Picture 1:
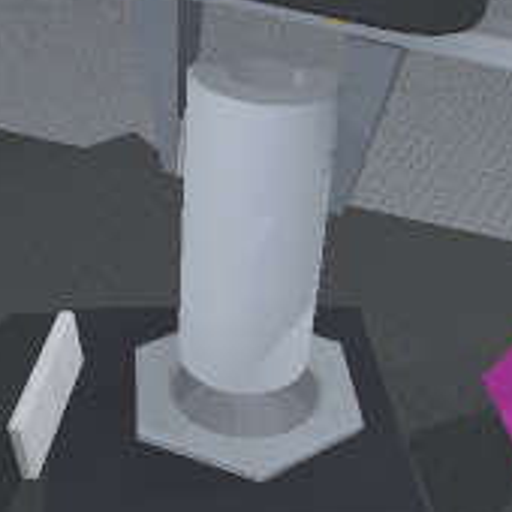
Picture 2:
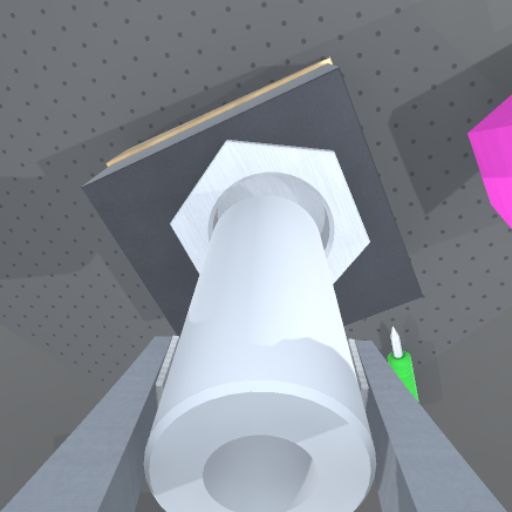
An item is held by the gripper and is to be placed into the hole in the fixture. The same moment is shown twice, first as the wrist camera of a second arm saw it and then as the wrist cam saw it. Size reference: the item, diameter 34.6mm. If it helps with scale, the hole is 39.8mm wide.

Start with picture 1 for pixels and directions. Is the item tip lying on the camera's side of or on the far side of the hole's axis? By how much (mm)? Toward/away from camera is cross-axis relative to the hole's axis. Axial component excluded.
0.5 mm to the far side
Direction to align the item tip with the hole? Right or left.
Right
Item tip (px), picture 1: (244, 350)
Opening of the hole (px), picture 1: (247, 383)
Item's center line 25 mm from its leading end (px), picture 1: (250, 274)
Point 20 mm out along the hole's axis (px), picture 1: (252, 325)
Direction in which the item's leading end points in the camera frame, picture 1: [-0.13, 0.81, 0.58]
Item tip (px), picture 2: (266, 247)
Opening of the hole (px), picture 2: (271, 233)
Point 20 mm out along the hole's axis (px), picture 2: (271, 260)
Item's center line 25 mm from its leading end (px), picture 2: (265, 288)
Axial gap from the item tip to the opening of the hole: 11.1 mm
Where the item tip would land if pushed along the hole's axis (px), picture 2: (266, 233)
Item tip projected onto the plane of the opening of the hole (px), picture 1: (241, 382)
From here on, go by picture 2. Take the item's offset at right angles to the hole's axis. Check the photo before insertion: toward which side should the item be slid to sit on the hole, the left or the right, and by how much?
The right, 1.6 mm
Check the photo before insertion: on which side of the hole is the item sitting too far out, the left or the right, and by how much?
The left, 1.6 mm
